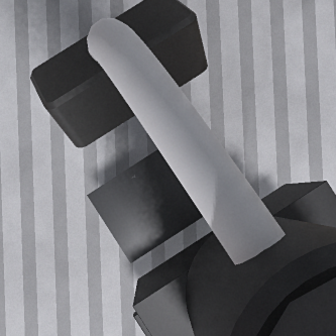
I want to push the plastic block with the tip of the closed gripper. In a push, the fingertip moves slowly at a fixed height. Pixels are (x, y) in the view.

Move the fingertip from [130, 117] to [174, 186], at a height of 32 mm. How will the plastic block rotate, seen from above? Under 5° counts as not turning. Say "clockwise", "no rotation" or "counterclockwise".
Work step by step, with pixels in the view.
In the view, it goes mostly down.
The center of mass is at [149, 202].
The push's line passes right of the center of mass.
Pushing down, right of the center of mass, turns it clockwise.
Answer: clockwise
